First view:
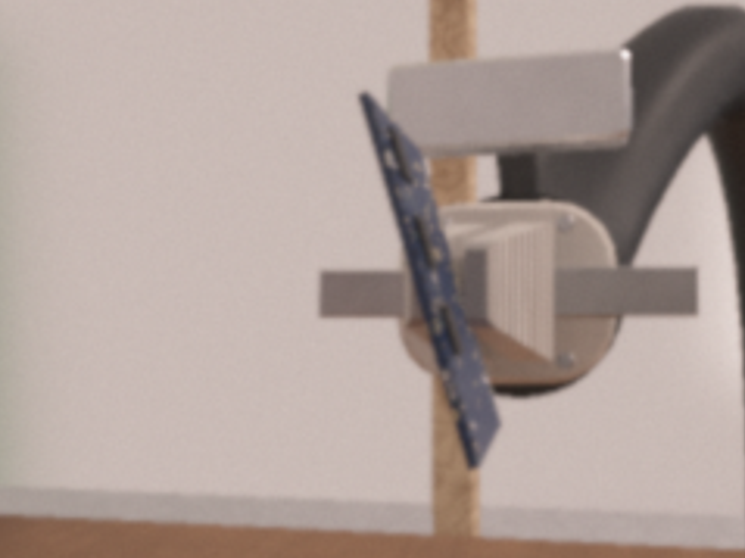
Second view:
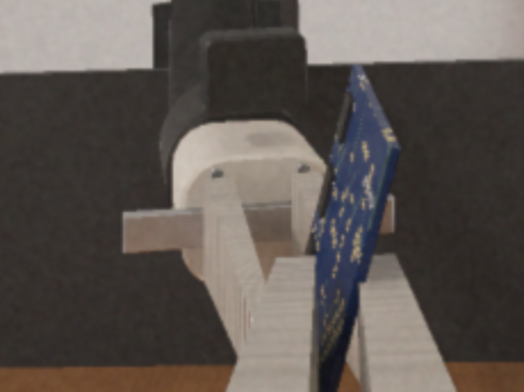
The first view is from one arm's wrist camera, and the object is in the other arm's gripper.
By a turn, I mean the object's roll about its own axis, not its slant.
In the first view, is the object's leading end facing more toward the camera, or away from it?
toward
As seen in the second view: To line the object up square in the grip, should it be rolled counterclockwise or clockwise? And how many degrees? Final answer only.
counterclockwise, 16°
